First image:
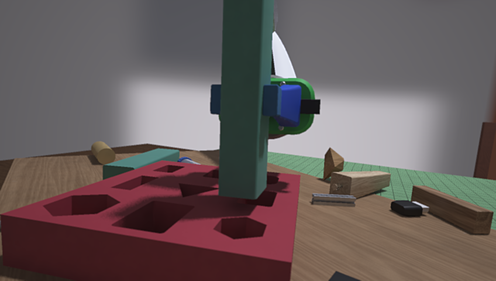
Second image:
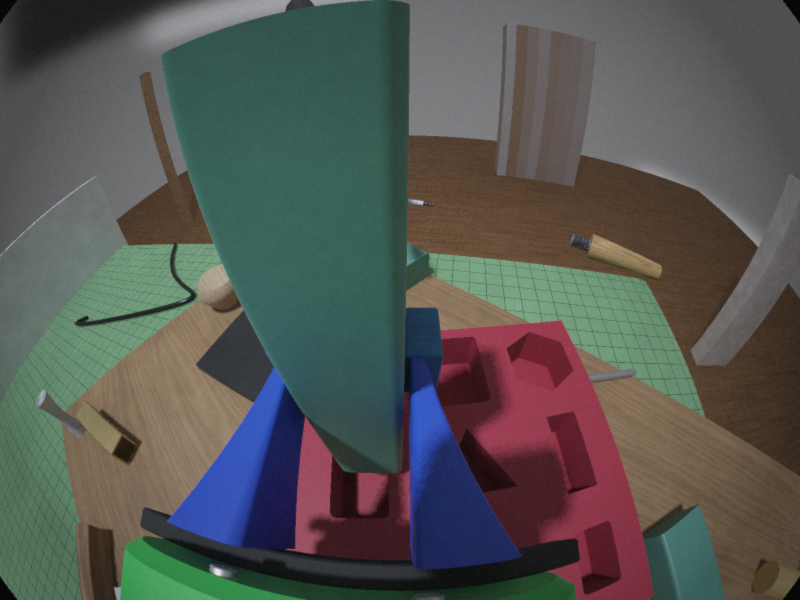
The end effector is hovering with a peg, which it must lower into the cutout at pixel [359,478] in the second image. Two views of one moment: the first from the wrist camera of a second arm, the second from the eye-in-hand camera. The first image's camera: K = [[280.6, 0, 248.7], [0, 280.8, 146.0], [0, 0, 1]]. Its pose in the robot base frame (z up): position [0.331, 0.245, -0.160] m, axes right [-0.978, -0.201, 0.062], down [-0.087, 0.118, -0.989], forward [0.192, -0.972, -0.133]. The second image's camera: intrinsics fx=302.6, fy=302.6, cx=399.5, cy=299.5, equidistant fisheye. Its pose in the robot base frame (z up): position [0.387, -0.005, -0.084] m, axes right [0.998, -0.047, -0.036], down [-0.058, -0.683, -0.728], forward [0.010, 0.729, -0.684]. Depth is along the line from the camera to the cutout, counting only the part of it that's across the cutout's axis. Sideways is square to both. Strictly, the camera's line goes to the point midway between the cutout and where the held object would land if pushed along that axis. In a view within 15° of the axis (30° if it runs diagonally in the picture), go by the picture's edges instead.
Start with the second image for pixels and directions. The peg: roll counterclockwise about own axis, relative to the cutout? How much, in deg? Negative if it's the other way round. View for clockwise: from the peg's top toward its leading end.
-3
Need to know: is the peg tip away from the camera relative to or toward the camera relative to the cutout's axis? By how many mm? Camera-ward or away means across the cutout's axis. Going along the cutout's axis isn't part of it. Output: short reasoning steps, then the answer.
The second image: leading end at [373, 433], cutout at [359, 478]
The first image: leading end at [243, 190], cutout at [258, 197]
Let g be the gap along the axis, d the offset away from the second image's camera, and s the offset to the right in the second image
s ≈ 15.2 mm
In the second image it looks 14.6 mm out along the axis: 0.27 g + 0.95 d - 0.18 s = 14.6
In the first image it looks 3.9 mm out along the axis: 0.95 g - 0.29 d - 0.08 s = 3.9
Solving: g = 10.1 mm, d = 15.4 mm
Answer: 15.4 mm away
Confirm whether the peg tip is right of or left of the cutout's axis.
Right
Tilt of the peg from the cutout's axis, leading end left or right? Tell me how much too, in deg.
1 degree left
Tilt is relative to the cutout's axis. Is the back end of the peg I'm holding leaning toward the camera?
Yes.
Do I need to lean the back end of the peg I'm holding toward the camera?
No.
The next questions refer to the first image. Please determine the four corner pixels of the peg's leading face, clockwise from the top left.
[216, 195], [234, 183], [266, 186], [255, 199]
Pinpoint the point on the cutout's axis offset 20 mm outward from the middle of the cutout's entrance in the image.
[259, 172]
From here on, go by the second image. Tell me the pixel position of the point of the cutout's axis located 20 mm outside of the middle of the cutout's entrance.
[351, 468]
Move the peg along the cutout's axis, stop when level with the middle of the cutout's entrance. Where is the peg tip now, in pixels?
[375, 440]
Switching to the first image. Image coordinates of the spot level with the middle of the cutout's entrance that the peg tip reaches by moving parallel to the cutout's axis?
[243, 203]
